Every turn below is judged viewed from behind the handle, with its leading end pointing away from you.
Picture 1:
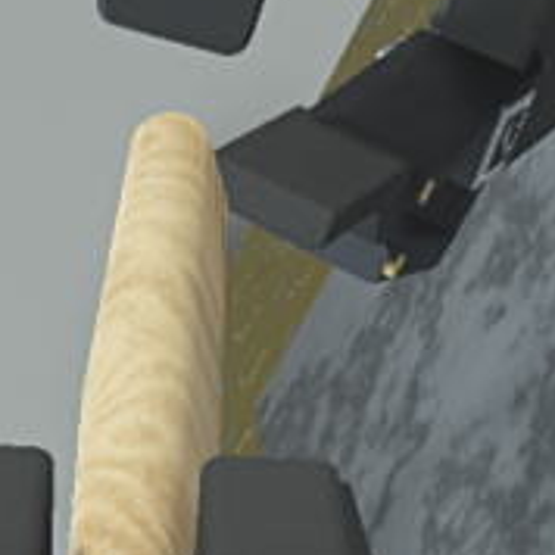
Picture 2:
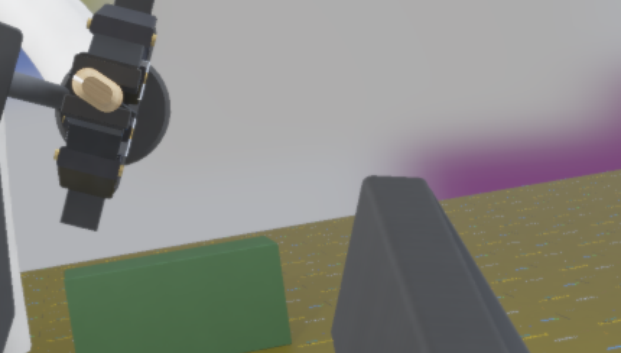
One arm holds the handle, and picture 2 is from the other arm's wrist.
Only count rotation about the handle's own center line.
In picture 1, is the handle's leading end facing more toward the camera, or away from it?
Away
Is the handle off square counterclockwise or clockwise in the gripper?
Counterclockwise
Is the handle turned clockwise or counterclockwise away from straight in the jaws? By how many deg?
19° counterclockwise
